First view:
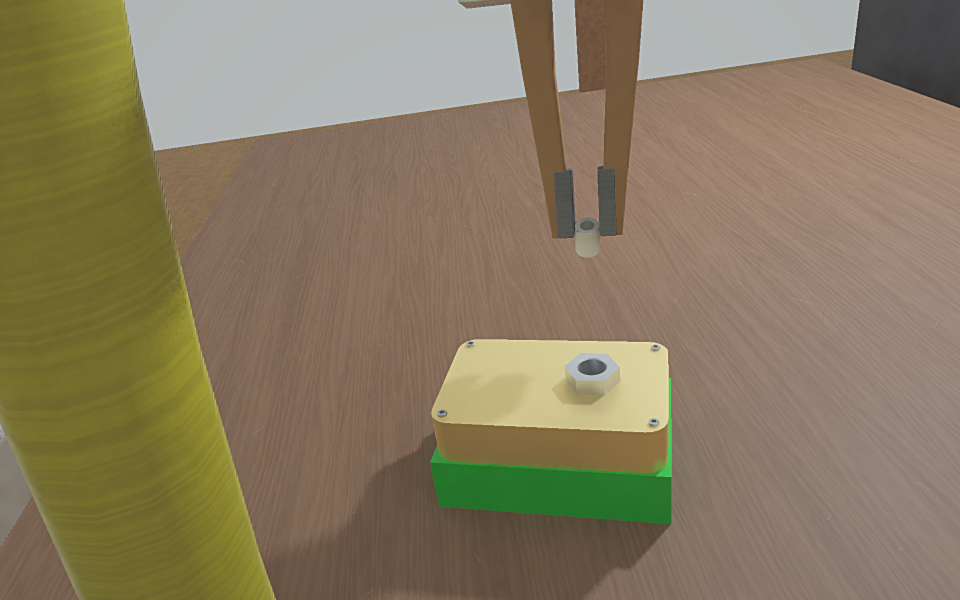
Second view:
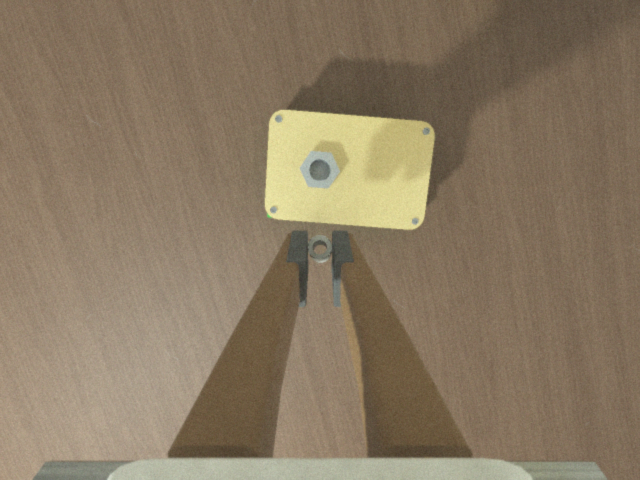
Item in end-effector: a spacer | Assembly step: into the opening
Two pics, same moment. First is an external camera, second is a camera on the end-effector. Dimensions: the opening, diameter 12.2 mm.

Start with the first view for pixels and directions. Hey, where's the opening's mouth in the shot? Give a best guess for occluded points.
(591, 366)
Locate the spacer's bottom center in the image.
(587, 248)
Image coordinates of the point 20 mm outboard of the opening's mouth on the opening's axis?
(589, 326)
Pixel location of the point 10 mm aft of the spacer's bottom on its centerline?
(587, 232)
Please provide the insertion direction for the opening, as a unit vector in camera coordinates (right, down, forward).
[0.12, 0.87, 0.48]
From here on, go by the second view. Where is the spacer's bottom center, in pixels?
(320, 251)
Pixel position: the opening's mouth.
(319, 169)
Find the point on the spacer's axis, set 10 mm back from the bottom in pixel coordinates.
(320, 248)
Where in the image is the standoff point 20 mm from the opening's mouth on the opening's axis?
(319, 167)
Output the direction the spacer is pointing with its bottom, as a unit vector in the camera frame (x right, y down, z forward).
[0.03, 0.16, 0.99]
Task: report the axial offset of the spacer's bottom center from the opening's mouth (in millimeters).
36 mm
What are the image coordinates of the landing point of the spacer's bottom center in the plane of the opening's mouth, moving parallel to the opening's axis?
(320, 239)
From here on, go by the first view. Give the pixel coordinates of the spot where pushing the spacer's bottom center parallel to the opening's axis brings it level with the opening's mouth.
(591, 317)
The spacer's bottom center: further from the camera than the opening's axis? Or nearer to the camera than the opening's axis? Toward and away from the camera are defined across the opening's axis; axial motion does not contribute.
further
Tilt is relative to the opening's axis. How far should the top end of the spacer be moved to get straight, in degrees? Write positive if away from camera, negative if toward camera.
+18°
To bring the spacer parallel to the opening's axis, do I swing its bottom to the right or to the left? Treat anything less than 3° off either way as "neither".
neither
